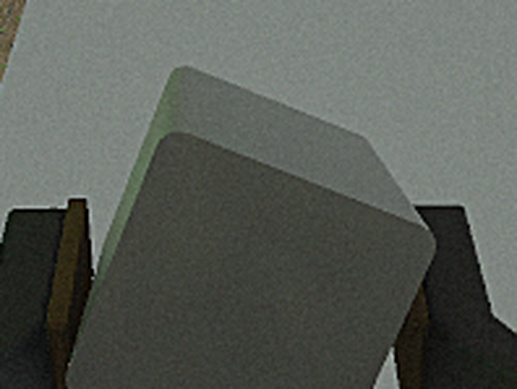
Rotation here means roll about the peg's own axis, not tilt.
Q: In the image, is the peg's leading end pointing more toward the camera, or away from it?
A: Away
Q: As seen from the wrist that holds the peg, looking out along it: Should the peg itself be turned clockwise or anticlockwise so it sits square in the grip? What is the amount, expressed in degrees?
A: Anticlockwise, 23°
